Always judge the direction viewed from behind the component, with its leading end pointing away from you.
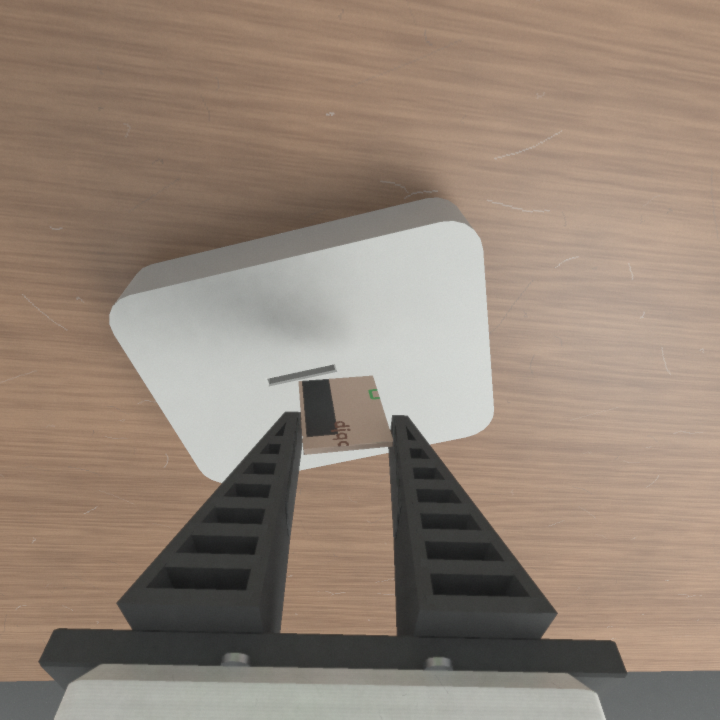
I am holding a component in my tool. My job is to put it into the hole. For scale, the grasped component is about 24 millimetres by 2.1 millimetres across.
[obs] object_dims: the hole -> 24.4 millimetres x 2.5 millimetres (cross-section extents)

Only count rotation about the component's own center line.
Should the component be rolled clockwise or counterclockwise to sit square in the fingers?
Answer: clockwise
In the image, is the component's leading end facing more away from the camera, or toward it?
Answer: away
